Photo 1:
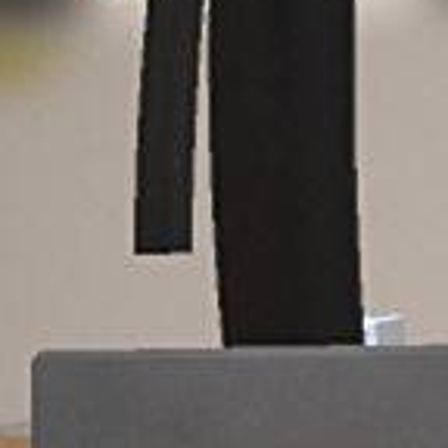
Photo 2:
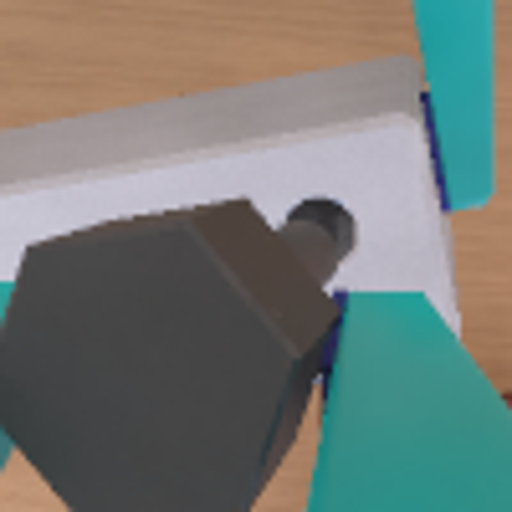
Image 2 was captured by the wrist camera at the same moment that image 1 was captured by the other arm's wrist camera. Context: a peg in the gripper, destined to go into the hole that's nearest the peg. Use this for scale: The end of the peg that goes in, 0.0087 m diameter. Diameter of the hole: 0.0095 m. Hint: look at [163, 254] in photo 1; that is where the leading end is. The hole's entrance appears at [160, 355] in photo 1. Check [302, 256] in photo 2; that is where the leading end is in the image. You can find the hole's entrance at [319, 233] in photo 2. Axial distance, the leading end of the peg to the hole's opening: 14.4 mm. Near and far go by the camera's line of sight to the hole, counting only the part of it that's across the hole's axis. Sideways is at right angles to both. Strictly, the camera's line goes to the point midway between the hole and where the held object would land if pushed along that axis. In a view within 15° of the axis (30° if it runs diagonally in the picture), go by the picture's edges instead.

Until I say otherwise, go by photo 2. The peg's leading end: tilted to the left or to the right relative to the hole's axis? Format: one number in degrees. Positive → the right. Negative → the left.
7

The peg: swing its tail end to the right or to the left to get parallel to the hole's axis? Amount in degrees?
7 degrees right
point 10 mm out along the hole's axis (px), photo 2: [313, 258]
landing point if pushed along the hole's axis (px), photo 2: [311, 222]
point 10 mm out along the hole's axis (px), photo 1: [162, 286]
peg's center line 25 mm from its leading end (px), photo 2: [260, 287]

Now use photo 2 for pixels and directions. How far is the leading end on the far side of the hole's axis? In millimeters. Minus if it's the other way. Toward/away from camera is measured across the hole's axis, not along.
-1.2
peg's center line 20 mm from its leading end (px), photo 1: [167, 114]

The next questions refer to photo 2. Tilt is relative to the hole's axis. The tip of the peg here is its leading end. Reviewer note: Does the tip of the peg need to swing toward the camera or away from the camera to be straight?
The tip needs to swing 10° toward the camera.

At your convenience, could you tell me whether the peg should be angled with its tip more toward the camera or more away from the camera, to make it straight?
Toward
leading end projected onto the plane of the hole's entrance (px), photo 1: [160, 354]

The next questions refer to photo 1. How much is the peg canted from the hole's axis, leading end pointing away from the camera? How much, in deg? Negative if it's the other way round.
11
